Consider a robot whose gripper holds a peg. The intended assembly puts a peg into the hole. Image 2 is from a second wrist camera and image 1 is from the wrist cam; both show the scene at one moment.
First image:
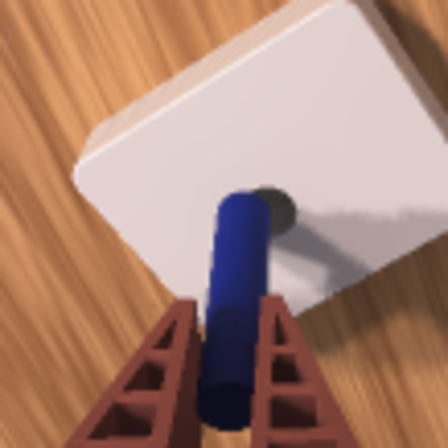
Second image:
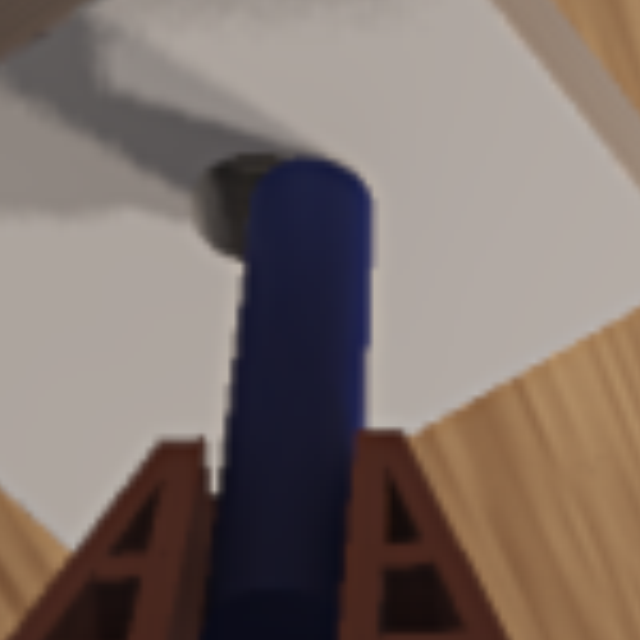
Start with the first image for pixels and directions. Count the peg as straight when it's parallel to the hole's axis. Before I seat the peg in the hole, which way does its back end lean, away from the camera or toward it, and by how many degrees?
Away from the camera, by 2.9 degrees.
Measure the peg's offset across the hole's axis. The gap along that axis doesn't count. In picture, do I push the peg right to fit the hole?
Yes
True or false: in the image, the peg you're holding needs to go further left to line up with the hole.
False
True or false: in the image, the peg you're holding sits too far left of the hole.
True
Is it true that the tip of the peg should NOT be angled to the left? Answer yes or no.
yes
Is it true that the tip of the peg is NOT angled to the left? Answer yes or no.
no
